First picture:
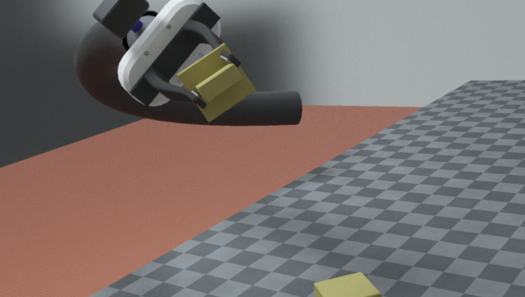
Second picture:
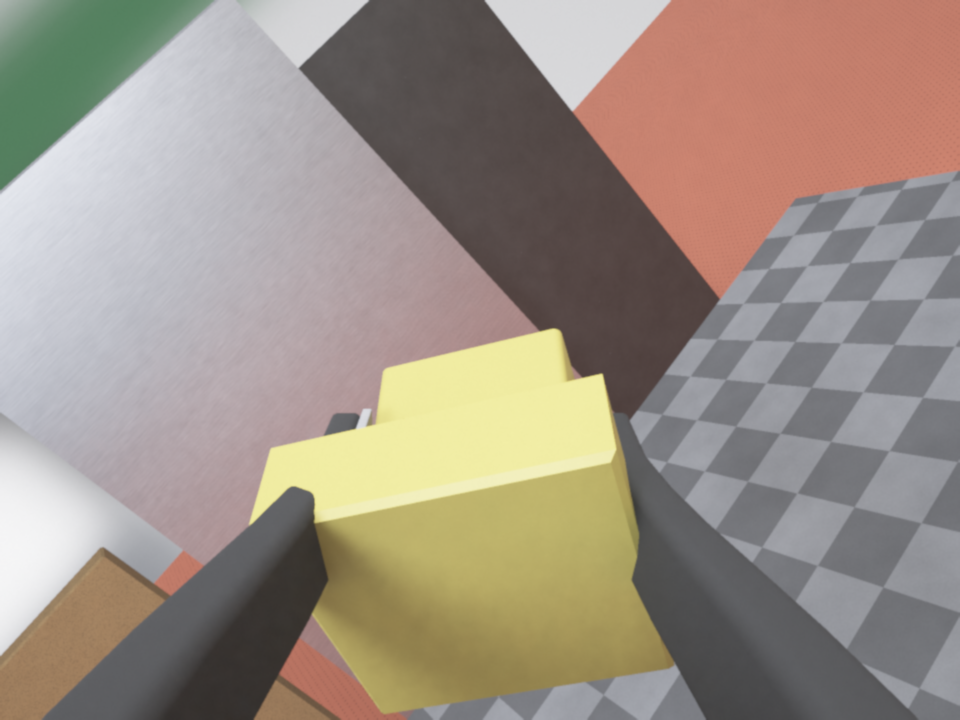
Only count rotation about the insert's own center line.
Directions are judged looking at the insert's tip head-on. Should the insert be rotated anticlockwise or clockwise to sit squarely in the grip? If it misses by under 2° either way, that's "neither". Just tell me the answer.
anticlockwise
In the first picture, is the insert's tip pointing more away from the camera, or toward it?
toward
